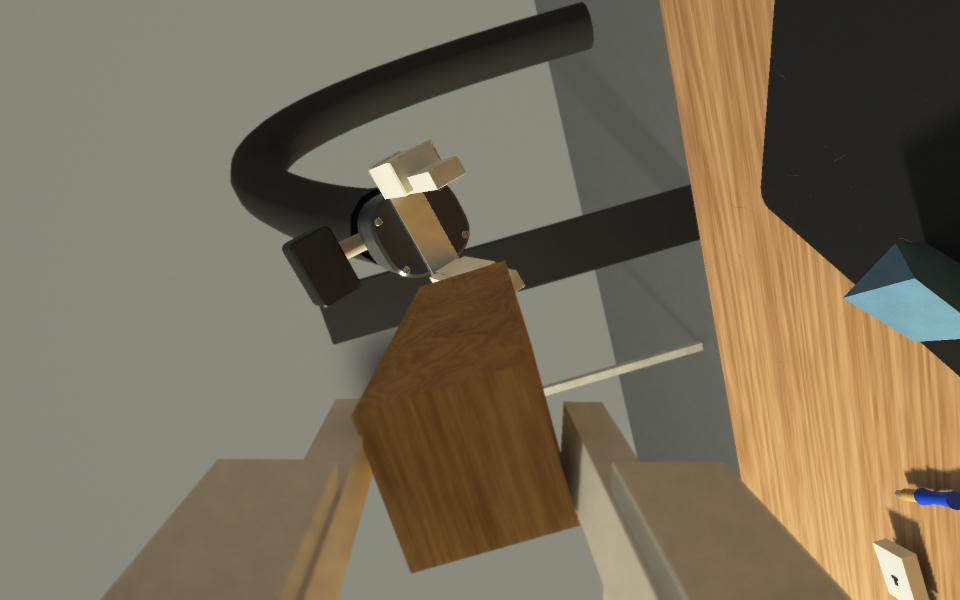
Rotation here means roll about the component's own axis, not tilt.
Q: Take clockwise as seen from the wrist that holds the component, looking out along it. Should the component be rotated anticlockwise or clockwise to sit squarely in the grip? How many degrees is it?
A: Clockwise, 19°

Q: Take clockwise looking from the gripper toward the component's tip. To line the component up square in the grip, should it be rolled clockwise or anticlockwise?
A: Clockwise

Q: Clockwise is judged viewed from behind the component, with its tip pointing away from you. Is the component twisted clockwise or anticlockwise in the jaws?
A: Anticlockwise

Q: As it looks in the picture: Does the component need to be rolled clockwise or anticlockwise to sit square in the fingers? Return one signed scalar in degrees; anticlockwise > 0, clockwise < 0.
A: -19
